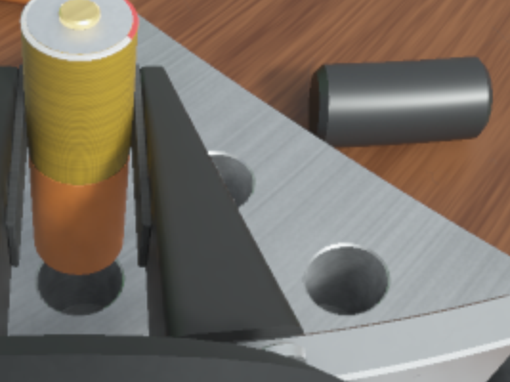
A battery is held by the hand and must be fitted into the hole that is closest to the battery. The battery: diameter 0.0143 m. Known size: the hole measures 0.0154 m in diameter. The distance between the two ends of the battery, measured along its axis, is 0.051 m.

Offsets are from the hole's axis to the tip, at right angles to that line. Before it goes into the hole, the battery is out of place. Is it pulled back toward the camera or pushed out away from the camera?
Pulled back

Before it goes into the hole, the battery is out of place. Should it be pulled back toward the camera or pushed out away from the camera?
Pushed out

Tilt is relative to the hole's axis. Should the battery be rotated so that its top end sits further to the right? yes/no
no

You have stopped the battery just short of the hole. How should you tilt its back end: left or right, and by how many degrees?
Left, 3°

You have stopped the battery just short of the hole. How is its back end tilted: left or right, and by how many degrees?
Right, 3°
